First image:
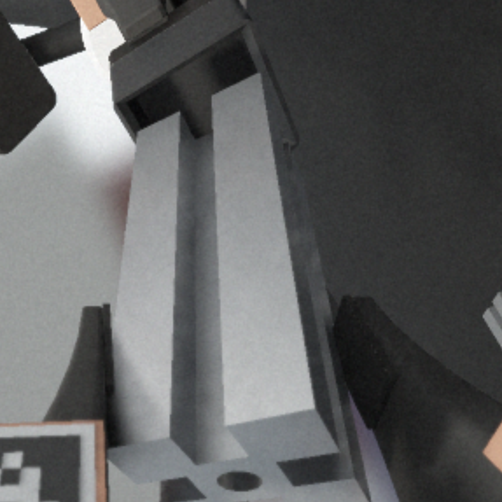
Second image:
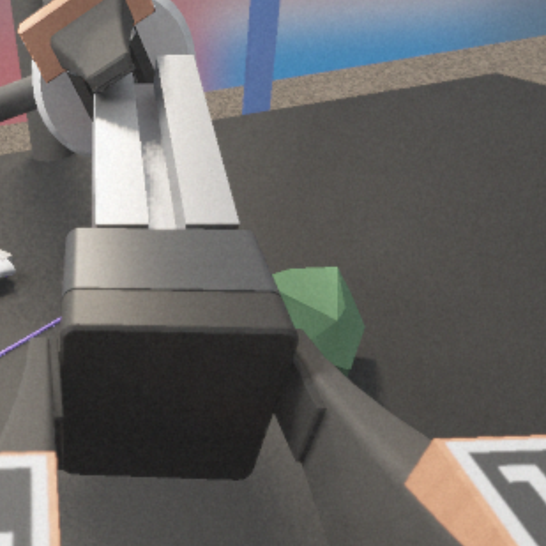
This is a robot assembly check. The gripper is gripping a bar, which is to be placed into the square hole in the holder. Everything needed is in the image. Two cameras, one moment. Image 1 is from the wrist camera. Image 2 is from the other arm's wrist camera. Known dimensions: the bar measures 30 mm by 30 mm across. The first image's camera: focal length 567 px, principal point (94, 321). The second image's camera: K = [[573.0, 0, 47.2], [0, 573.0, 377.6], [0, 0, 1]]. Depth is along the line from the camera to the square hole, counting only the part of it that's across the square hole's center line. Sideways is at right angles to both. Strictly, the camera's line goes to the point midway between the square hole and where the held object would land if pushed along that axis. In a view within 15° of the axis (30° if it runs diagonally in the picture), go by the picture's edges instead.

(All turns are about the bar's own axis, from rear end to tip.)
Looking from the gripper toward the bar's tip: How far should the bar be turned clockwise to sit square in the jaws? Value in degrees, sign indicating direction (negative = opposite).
30.0

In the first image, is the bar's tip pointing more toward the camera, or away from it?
away

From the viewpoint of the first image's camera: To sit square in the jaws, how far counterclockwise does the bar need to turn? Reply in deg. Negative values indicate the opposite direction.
-30.0

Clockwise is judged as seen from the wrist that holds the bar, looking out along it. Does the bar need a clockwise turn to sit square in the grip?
yes

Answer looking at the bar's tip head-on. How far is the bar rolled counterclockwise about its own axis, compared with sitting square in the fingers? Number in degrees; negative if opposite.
-30.0
